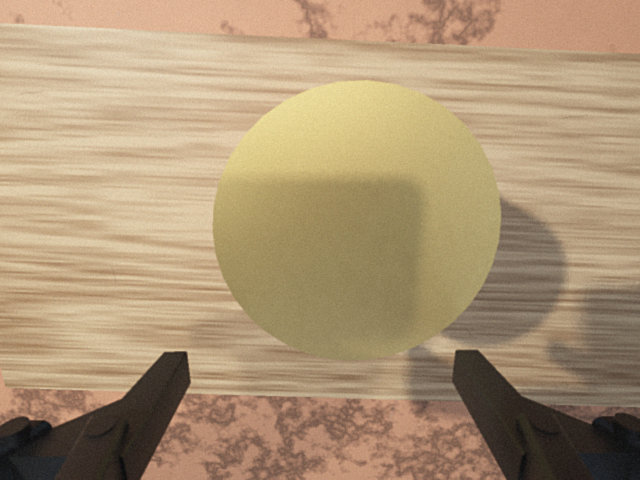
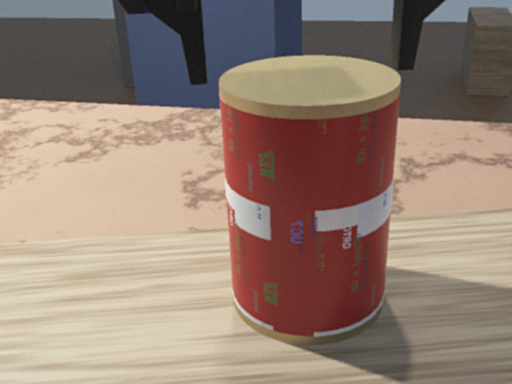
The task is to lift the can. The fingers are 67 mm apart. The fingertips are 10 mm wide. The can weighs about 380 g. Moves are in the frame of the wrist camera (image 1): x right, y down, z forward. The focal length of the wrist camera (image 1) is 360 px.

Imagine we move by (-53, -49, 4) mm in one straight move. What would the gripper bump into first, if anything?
The can

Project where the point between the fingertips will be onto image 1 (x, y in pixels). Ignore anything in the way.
(122, 177)

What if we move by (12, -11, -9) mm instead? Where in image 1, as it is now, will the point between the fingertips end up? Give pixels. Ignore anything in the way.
(373, 333)

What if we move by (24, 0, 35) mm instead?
(389, 331)

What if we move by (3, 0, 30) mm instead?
(328, 335)

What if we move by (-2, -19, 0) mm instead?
(311, 293)

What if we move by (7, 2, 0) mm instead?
(348, 375)

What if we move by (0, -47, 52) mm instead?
(321, 202)
